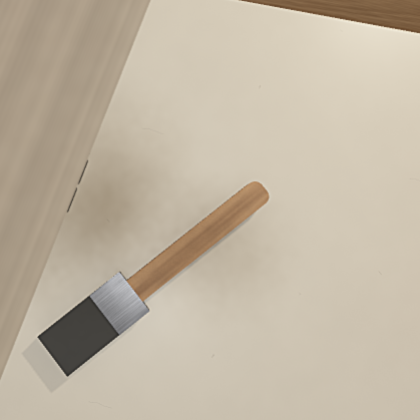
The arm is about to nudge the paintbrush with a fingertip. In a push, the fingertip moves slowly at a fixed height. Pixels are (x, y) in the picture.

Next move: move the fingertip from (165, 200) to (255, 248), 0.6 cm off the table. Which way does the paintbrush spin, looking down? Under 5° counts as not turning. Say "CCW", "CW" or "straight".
CW
